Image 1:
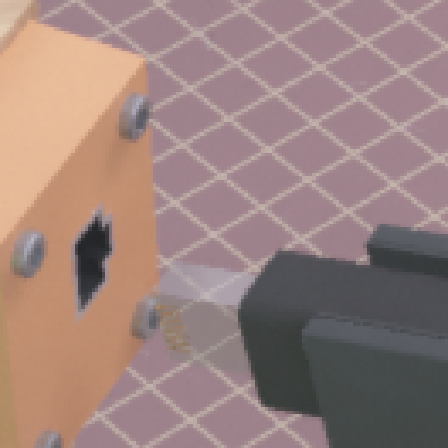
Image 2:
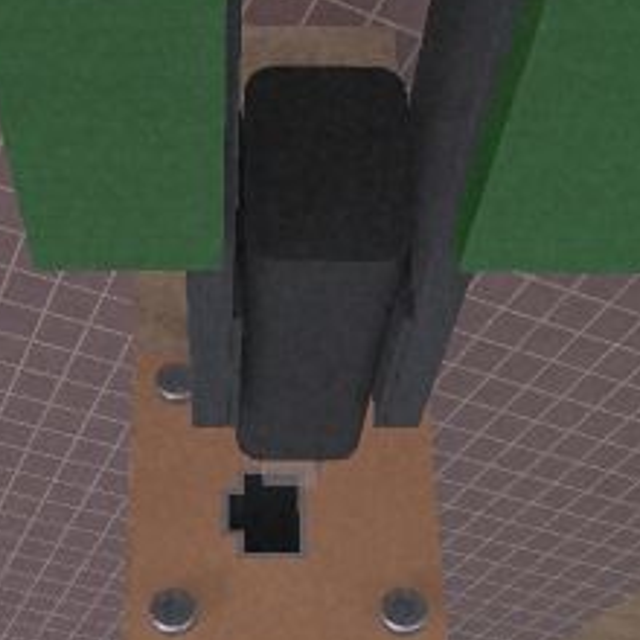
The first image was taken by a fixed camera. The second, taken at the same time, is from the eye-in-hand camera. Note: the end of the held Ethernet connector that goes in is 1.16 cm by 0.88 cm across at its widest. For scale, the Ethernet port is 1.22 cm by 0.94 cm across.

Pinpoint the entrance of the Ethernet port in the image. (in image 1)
(89, 262)

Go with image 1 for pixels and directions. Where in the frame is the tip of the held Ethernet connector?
(170, 310)

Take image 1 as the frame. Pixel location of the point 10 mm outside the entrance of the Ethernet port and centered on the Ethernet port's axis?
(157, 285)

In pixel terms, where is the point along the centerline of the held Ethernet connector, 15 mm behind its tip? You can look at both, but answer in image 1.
(270, 328)

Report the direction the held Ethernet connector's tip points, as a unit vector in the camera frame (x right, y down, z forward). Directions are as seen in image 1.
[-0.91, -0.21, 0.36]

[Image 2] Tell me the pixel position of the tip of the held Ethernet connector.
(289, 443)

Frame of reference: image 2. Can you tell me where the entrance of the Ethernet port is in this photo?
(271, 512)

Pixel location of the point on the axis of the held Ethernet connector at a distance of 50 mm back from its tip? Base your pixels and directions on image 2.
(321, 198)

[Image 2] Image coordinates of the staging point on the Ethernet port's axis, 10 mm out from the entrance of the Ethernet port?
(274, 468)

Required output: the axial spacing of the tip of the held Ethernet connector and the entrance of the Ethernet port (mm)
13 mm

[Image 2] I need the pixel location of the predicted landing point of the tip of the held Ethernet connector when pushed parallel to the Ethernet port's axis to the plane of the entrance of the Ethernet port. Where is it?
(284, 501)

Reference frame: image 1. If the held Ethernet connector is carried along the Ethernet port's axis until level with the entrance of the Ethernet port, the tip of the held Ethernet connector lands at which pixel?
(84, 281)

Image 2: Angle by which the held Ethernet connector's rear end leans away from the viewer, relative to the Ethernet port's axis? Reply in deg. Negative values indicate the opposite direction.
-11

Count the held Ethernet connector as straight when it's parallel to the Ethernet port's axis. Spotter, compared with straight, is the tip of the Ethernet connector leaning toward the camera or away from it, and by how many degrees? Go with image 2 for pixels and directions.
Away from the camera, 11°

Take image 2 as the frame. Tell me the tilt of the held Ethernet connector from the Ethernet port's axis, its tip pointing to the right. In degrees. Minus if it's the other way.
-1

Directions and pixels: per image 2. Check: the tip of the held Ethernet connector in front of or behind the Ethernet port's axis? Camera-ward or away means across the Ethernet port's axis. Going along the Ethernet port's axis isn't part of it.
Behind

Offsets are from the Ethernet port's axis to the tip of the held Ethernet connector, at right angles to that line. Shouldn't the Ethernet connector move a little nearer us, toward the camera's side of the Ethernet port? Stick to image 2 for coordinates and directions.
Yes

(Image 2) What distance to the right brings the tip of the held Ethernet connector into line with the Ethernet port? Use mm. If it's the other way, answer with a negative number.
-2

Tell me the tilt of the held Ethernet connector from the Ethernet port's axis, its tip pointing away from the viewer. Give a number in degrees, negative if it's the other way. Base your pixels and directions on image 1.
9

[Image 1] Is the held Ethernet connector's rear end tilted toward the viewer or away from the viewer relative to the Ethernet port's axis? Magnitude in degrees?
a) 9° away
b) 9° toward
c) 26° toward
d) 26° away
b
